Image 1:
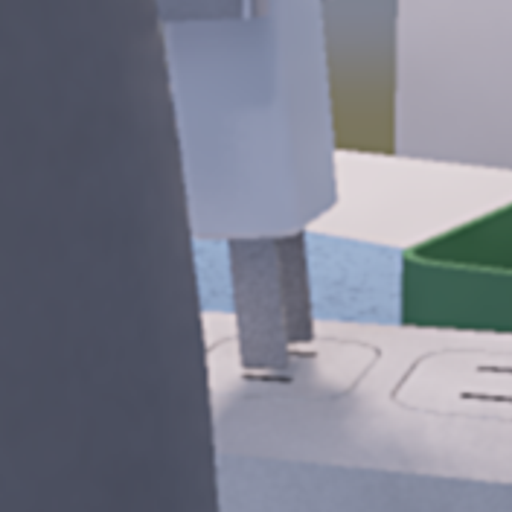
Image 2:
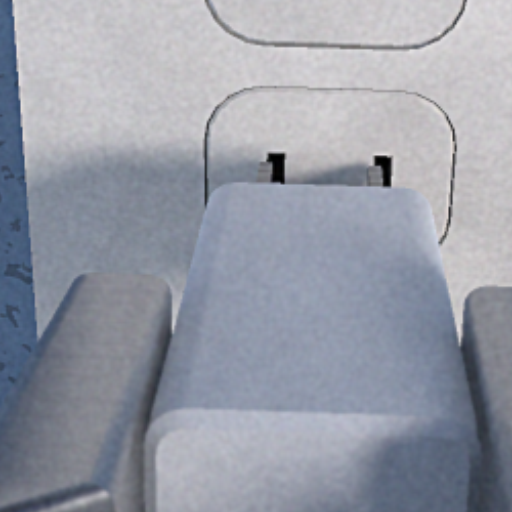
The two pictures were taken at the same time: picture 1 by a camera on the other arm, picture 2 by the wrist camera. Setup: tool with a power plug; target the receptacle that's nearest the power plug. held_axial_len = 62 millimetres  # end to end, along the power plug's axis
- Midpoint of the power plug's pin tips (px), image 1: (279, 355)
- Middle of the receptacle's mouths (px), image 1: (280, 365)
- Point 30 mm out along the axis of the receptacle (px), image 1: (281, 143)
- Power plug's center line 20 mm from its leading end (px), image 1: (264, 207)
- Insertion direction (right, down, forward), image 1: [0.01, 0.97, 0.25]
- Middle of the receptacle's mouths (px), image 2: (328, 180)
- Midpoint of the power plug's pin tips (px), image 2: (319, 187)
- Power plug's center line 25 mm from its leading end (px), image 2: (317, 281)
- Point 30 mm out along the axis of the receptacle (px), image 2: (325, 323)
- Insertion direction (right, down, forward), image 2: [0.02, -0.38, 0.93]
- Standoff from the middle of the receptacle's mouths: 0.0017 m
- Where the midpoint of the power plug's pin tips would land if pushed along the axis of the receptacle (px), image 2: (319, 181)
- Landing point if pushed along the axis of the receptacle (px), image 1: (279, 367)

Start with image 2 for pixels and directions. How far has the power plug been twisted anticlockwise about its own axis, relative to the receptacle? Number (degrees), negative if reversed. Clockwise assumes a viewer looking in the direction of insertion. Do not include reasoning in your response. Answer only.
0

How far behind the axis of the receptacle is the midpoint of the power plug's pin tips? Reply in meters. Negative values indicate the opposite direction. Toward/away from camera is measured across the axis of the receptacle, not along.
0.0001

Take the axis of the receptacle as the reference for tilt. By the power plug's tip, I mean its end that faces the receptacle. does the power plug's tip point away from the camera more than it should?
yes

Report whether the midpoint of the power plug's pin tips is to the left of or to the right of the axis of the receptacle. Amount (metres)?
0.0011 m left

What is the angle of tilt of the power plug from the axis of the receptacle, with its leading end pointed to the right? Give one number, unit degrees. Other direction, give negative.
0

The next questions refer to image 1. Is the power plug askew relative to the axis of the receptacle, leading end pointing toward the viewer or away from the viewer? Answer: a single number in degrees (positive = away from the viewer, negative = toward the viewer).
-2

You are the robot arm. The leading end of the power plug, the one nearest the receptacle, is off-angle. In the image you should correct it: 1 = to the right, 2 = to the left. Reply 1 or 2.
2
